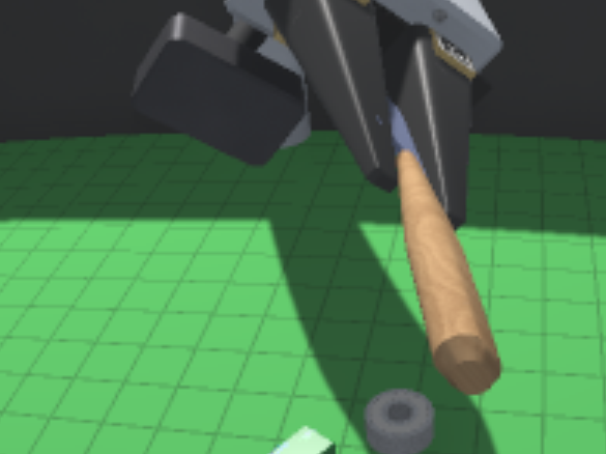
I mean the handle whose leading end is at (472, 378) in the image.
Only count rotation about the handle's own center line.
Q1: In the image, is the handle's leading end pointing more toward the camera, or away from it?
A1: toward
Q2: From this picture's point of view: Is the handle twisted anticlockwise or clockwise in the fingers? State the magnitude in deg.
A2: clockwise, 16°
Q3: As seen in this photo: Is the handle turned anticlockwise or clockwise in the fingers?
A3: clockwise
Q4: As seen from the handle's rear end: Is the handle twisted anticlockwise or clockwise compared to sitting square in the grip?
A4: anticlockwise
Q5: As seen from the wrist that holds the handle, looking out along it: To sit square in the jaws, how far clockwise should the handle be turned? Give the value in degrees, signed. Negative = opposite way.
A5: 16
